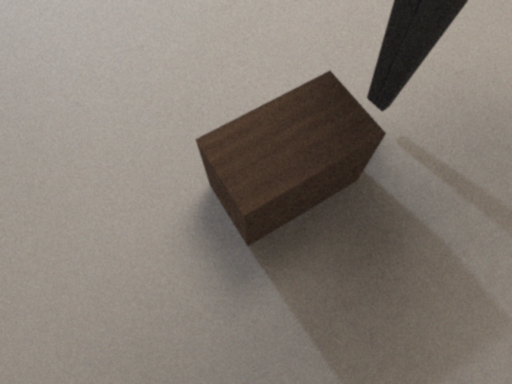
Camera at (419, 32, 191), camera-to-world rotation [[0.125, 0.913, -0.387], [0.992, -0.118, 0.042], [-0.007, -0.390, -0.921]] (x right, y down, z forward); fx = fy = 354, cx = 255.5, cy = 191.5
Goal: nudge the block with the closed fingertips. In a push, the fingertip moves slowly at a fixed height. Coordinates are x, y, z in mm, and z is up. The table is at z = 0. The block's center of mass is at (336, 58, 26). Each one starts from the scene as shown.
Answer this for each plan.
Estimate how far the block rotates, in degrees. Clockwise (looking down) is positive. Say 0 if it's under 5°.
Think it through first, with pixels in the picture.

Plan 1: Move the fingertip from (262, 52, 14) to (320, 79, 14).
Center of mass: (286, 162)
Path: (258, 70) to (317, 144)
Looking along the push, its line passes 26 mm left of the center of mass.
Pushing on the left turns it clockwise.
Answer: 27

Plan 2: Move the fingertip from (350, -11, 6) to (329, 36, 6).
Center of mass: (286, 162)
Path: (165, 217) to (246, 172)
Looking along the push, its line passes 15 mm left of the center of mass.
Pushing on the left turns it clockwise.
Answer: 7

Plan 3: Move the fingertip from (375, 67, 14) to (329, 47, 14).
Center of mass: (286, 162)
Path: (314, 240) to (264, 163)
Looking along the push, its line passes 7 mm left of the center of mass.
Pushing on the left turns it clockwise.
Answer: 27

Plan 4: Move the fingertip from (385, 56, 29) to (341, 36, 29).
Center of mass: (286, 162)
Path: (301, 254) to (247, 174)
Looking along the push, its line passes 22 mm left of the center of mass.
Pushing on the left turns it clockwise.
Answer: 36
